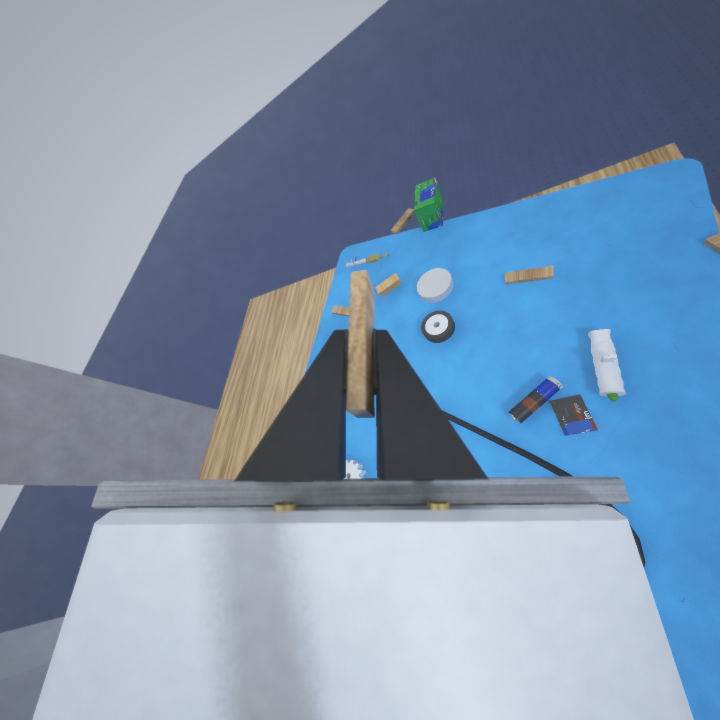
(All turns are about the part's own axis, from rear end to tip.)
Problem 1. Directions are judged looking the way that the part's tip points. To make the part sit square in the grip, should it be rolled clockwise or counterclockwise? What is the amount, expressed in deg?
Clockwise, 14°
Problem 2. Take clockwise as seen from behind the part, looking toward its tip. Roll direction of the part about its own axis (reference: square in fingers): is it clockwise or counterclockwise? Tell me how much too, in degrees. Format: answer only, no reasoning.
Counterclockwise, 14°
